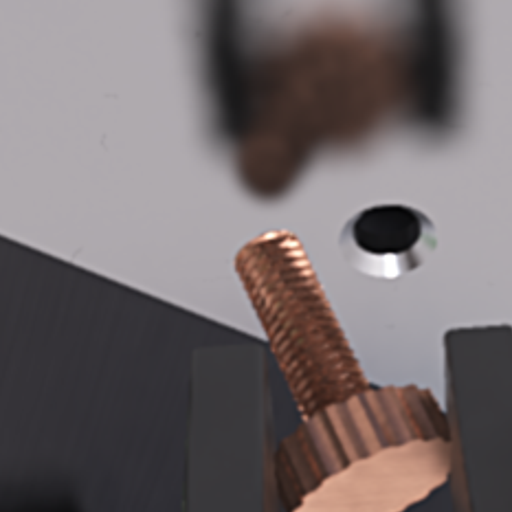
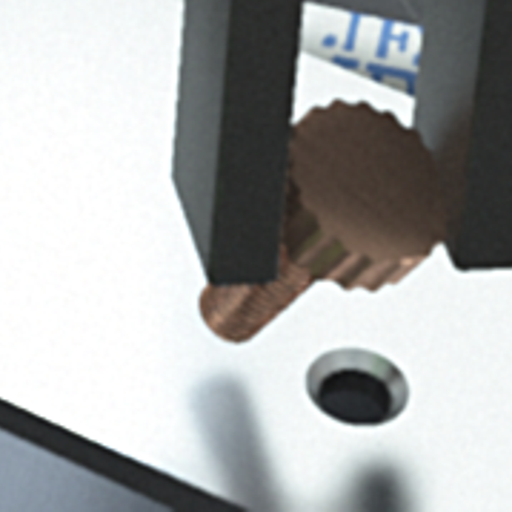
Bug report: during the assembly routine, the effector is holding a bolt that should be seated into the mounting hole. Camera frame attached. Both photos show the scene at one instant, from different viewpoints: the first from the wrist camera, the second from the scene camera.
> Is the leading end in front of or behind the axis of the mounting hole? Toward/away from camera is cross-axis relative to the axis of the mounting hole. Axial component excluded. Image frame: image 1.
In front
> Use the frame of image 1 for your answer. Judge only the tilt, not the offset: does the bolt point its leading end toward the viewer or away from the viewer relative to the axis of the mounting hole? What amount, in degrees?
16° toward
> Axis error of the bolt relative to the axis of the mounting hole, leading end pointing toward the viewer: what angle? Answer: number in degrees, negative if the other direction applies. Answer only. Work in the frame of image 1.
16
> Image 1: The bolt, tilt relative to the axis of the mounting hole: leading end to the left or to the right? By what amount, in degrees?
19° left
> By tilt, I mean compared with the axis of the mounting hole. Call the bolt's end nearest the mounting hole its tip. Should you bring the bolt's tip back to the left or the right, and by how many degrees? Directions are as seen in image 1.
The right, 19°
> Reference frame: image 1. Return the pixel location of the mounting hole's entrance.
(388, 240)
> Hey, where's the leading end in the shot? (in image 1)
(265, 250)
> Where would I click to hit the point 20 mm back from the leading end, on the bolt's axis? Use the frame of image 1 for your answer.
(336, 401)
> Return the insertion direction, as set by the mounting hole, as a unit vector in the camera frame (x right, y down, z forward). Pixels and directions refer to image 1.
[-0.10, -0.75, 0.65]
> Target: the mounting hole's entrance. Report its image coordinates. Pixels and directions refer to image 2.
(357, 386)
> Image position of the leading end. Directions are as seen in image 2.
(227, 313)
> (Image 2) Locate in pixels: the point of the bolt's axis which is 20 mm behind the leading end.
(319, 228)
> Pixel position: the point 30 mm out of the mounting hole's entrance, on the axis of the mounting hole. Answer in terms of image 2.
(395, 193)
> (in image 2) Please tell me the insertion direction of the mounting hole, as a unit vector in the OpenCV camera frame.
[-0.02, 0.76, 0.65]
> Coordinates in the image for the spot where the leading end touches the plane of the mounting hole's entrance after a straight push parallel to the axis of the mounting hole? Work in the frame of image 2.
(221, 352)
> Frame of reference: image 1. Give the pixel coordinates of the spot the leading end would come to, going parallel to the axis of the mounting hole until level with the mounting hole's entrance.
(264, 211)
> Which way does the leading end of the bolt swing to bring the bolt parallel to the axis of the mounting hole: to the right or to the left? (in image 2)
Right
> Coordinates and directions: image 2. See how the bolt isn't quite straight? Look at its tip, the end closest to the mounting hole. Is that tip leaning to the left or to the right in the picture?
Left
